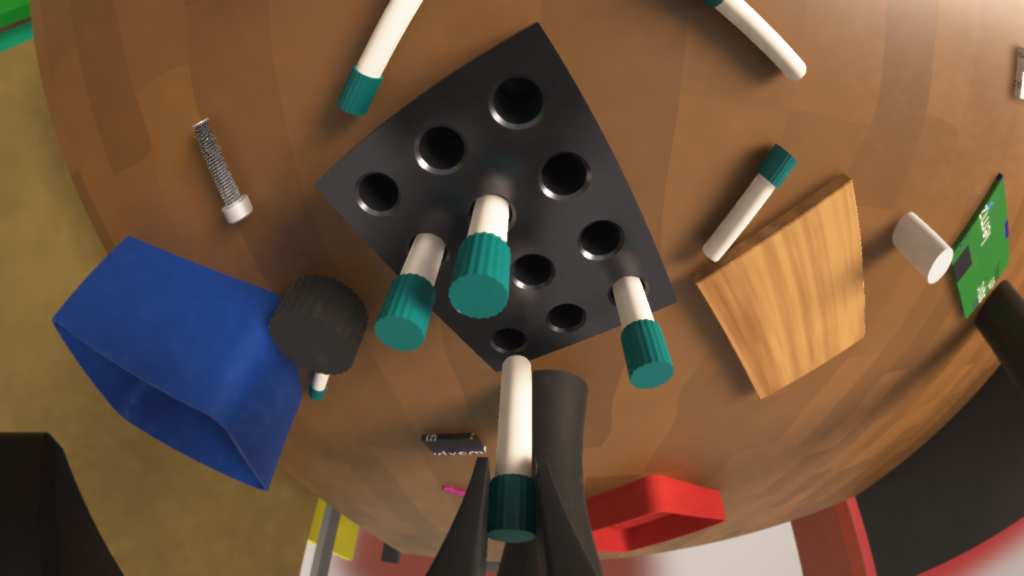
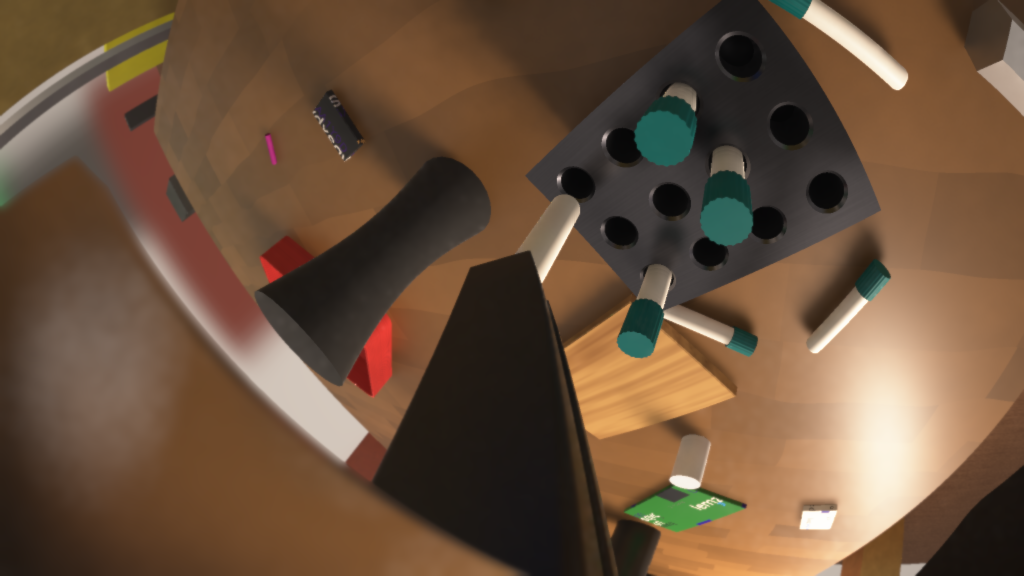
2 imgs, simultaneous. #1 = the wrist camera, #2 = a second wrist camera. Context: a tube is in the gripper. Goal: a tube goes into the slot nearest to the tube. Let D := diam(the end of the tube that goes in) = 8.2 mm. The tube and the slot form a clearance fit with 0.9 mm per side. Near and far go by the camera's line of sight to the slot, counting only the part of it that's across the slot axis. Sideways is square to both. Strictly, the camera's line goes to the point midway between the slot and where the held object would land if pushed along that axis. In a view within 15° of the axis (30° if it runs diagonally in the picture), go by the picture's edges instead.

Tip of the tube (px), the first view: (516, 364)
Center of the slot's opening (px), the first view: (509, 341)
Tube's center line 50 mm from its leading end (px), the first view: (511, 535)
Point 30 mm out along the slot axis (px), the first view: (505, 429)
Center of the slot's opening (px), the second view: (575, 184)
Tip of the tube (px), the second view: (566, 206)
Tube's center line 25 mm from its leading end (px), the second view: (534, 258)
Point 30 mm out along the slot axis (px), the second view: (530, 241)
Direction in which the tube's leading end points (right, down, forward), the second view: [0.40, -0.63, 0.67]
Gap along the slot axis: 8.5 mm
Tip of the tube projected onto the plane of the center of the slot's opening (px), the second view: (577, 192)
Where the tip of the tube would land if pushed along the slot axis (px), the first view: (517, 342)

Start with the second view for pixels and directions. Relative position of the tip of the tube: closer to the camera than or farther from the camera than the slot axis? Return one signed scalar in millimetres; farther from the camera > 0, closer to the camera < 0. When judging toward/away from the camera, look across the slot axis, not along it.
+1.8

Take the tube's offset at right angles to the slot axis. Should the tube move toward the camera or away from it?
toward

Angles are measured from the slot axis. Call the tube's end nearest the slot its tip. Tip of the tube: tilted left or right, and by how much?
Left by 3°

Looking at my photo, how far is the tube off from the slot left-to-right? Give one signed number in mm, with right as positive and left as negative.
+1.7 mm

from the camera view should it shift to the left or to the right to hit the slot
to the left

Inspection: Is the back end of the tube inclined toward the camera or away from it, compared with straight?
The back end is inclined 4° toward the camera.

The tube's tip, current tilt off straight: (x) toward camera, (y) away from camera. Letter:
y
